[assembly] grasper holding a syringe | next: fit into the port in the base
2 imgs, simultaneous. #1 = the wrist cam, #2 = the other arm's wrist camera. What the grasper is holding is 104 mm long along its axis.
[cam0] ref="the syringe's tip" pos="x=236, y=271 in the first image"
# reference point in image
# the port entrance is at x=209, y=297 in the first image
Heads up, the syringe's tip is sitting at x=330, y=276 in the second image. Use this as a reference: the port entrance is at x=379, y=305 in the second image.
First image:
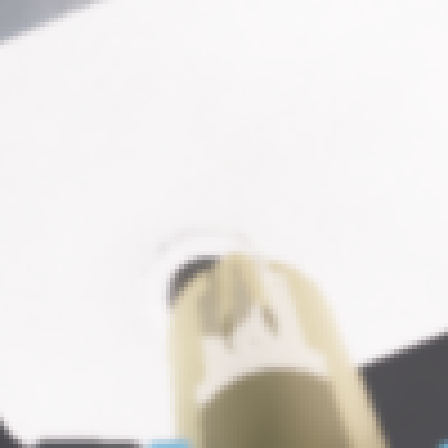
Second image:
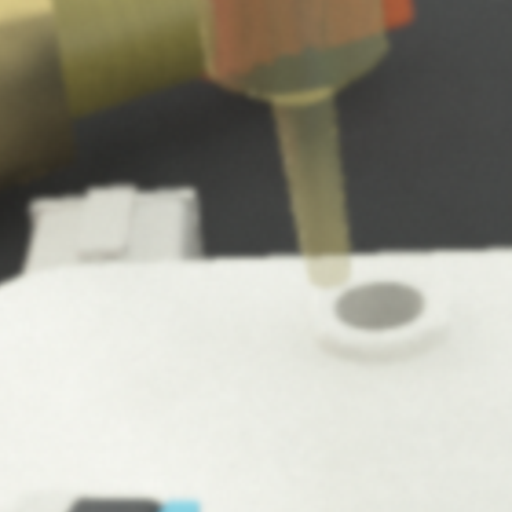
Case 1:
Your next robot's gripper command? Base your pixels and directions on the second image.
Swing the syringe's back end 3.0° to the right, pivoting on its tip. Move the syringe 4 mm to the right and 2 mm away from the viewer. Then push it straight in.
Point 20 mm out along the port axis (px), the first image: x=213, y=382
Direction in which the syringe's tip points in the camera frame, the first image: [-0.01, -0.21, 0.98]
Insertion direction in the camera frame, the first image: [0.02, -0.26, 0.97]
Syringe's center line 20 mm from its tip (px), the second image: x=296, y=49
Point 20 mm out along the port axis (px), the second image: x=364, y=84
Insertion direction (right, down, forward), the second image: [0.04, 0.87, 0.49]
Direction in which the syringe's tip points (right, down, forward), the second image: [0.09, 0.85, 0.52]
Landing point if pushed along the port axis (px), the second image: x=334, y=324
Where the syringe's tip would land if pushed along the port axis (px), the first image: x=235, y=254
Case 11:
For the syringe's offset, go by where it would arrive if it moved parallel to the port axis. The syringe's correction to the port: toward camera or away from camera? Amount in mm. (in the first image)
Away from camera, 4 mm.
